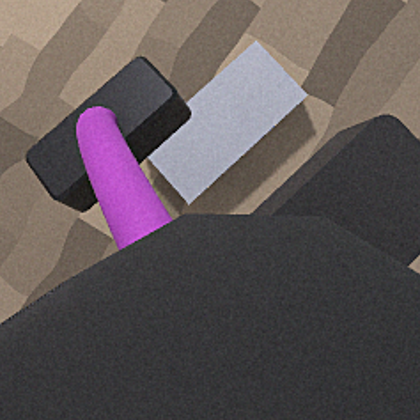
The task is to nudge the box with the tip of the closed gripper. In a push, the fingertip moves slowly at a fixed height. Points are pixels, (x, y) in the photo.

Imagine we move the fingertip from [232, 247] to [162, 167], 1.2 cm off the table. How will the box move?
It slides, and turns clockwise by about 25° (seen from above).
